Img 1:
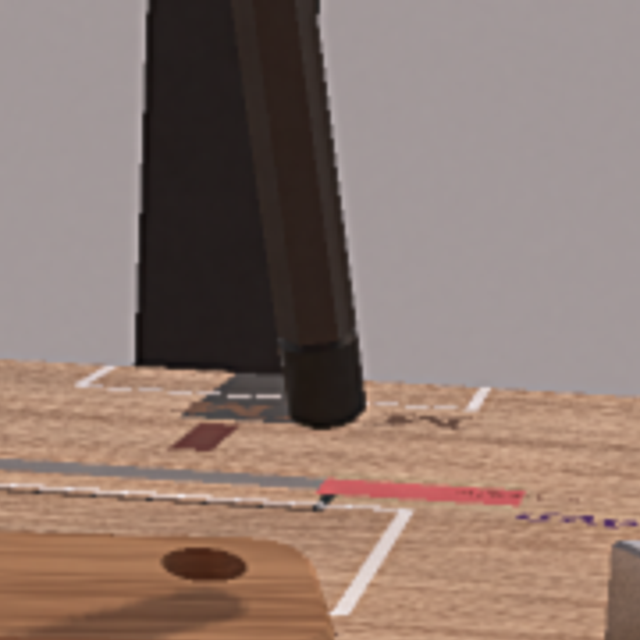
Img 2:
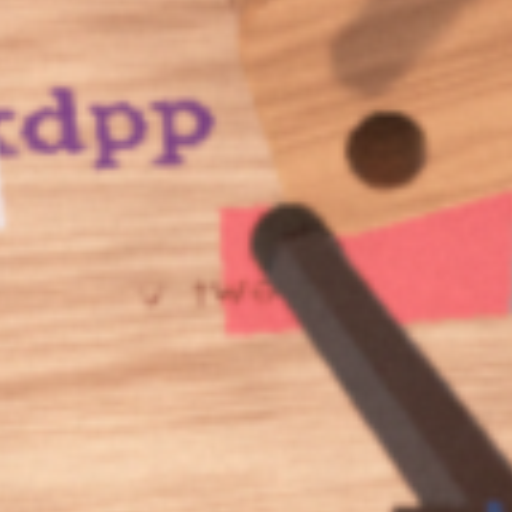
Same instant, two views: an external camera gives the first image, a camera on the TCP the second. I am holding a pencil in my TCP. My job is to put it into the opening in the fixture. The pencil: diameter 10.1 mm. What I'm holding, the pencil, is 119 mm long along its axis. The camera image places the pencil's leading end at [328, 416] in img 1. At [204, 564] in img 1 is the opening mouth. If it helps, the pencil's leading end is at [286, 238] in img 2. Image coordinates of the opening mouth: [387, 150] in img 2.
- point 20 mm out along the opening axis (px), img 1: [214, 420]
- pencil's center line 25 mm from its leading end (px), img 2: [336, 306]
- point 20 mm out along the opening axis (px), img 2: [400, 208]
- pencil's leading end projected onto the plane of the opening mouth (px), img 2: [280, 175]
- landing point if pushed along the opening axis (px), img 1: [315, 569]
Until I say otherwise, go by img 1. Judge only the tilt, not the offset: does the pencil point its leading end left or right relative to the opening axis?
right
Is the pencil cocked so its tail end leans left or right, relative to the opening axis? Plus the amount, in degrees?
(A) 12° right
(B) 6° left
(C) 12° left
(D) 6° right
C
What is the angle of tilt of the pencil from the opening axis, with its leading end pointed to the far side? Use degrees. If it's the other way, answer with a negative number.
3
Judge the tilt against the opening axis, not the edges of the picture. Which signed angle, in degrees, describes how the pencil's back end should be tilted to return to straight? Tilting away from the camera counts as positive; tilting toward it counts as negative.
+3°
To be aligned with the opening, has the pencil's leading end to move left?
yes
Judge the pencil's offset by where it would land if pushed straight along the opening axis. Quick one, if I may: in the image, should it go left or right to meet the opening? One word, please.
left
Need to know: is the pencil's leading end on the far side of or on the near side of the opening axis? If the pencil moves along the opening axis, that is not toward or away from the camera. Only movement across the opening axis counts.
far side
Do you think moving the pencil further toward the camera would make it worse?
No
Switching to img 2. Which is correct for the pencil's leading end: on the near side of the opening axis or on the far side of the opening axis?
far side
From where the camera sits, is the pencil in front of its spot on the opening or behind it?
behind
